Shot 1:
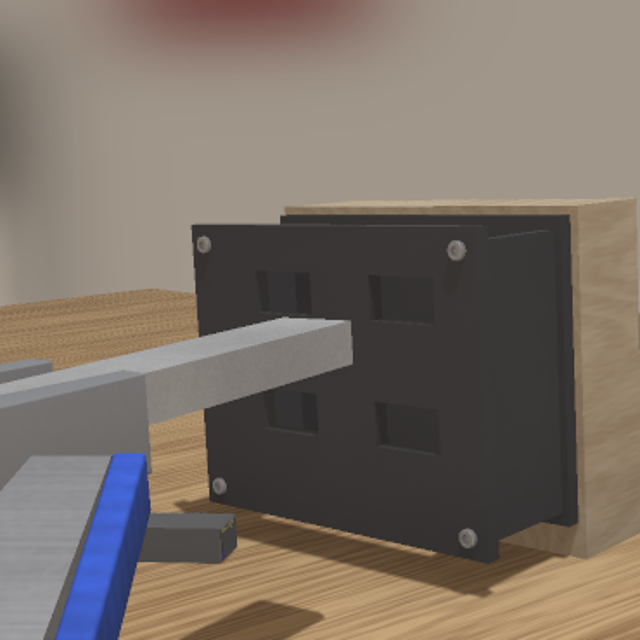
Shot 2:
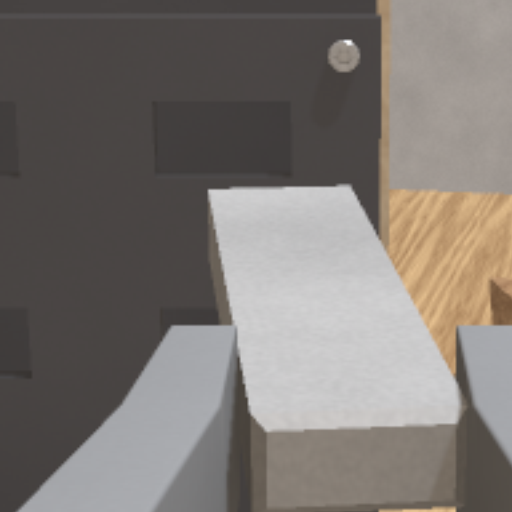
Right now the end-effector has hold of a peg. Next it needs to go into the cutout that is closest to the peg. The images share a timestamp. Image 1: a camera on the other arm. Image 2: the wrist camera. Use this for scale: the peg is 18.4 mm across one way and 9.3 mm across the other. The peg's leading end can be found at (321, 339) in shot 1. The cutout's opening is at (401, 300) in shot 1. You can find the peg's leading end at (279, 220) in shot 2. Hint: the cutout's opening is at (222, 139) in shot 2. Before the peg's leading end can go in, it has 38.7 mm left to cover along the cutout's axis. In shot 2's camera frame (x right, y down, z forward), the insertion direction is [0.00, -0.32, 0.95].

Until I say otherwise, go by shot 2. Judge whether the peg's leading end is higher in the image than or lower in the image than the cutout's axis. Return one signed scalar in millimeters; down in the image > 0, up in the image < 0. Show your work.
Tip at (279, 220), cutout at (222, 139)
Gap along the axis ≈ 38.7 mm
Pushed straight in, it lands at (288, 162)
Its miss has a component of 22.8 px down in the image
Scale that way ≈ 6.58 px/mm
Offset = 22.8 / 6.58 = 3.5 mm
Final answer: +3.5

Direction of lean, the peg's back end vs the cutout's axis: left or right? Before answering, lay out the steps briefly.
Tip at (279, 220)
50 mm back along its center line: (317, 334)
If it were straight, that would be at (261, 330)
The difference has a component of 56.0 px right
At about 9.67 px/mm, that's 56.0 / 9.67 = 5.8 mm
Its back end leans asin(5.8 / 50) = 7° that way, so its tip points left
Final answer: right

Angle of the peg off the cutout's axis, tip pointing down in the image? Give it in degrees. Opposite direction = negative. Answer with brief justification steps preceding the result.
Tip at (279, 220)
50 mm back along its center line: (317, 334)
If it were straight, that would be at (261, 330)
The difference has a component of 5.1 px down in the image
At about 9.26 px/mm, that's 5.1 / 9.26 = 0.6 mm
Its back end leans asin(0.6 / 50) = 1° that way, so its tip points up in the image
Final answer: -1

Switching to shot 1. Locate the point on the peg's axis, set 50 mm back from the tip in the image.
(159, 382)

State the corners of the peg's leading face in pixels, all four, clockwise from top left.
(291, 322), (349, 325), (351, 357), (293, 353)

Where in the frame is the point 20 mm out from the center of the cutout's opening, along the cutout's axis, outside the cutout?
(345, 310)

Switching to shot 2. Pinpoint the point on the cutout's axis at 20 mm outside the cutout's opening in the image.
(213, 165)

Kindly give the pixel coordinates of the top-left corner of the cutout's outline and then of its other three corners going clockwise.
(152, 100), (291, 100), (291, 177), (155, 177)

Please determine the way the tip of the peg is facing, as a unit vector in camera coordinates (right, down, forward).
[-0.12, -0.33, 0.94]

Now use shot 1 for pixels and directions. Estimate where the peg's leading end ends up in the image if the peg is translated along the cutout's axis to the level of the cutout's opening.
(432, 316)

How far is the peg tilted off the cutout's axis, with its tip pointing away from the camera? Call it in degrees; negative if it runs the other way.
+6
